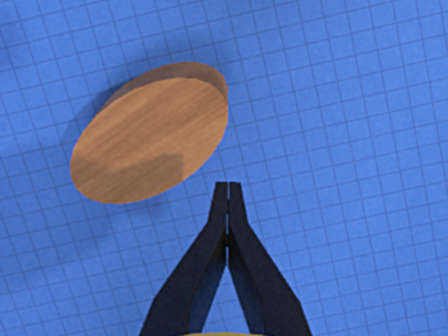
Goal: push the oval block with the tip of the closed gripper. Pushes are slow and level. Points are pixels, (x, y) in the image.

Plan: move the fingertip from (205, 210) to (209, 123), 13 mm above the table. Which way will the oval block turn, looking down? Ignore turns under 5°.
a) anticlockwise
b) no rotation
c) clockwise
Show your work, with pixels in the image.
In the image, it goes mostly up.
The center of mass is at (152, 130).
The push's line passes right of the center of mass.
Pushing up, right of the center of mass, turns it counterclockwise.
Answer: a
